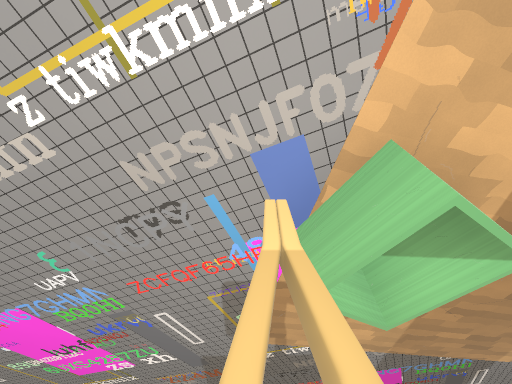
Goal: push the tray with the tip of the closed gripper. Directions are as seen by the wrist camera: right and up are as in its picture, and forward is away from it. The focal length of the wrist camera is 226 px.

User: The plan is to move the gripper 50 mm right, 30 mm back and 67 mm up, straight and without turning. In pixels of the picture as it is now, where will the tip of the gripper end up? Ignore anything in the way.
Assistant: (438, 11)

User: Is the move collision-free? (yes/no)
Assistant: yes
